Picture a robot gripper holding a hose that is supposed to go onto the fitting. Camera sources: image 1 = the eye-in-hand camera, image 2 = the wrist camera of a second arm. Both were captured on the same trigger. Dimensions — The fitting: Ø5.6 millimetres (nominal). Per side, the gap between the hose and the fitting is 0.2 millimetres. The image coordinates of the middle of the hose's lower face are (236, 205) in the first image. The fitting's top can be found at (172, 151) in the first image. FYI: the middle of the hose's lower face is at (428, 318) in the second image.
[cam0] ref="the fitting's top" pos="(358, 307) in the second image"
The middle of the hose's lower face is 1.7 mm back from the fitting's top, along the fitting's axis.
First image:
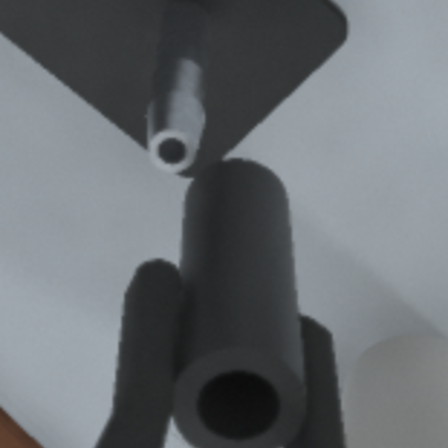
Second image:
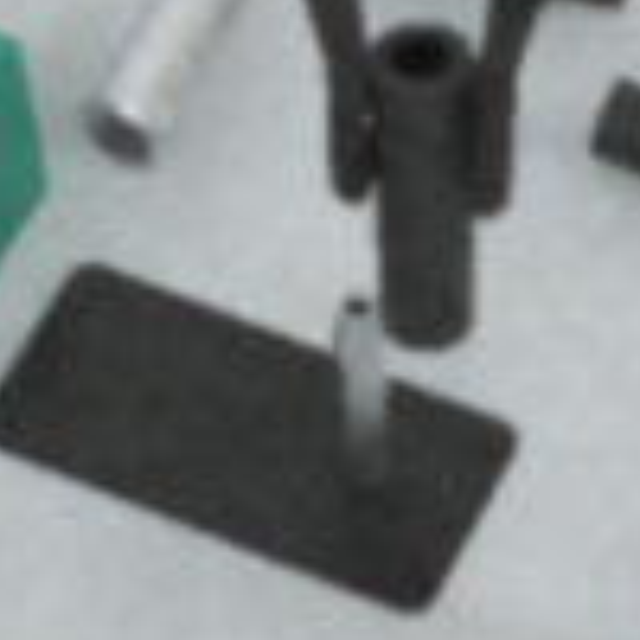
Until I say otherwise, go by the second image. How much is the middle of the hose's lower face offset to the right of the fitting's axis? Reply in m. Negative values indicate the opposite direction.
0.007
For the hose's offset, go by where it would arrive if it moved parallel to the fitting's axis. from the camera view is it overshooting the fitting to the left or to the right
to the right
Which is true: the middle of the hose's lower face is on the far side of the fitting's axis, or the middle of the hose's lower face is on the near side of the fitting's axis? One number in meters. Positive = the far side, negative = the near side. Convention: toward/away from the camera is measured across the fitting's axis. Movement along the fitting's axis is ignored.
-0.003
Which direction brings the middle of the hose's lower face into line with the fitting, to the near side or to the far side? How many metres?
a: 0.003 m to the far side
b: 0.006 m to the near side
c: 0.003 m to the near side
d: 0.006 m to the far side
a
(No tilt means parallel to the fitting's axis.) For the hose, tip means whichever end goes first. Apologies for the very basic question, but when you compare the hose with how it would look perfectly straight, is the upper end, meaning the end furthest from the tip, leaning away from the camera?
Yes
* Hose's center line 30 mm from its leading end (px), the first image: (238, 377)
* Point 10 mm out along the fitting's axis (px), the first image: (165, 207)
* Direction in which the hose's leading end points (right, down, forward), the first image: [0.01, -0.52, 0.85]
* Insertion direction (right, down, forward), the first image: [0.03, -0.61, 0.79]
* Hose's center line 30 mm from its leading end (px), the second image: (422, 90)
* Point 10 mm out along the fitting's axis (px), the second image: (355, 244)
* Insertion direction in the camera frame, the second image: [0.01, 0.44, 0.90]
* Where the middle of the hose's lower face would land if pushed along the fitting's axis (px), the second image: (428, 329)
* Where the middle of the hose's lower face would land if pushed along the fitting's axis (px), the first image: (236, 196)
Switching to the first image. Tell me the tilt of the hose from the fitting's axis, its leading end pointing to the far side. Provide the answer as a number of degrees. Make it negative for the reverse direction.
6
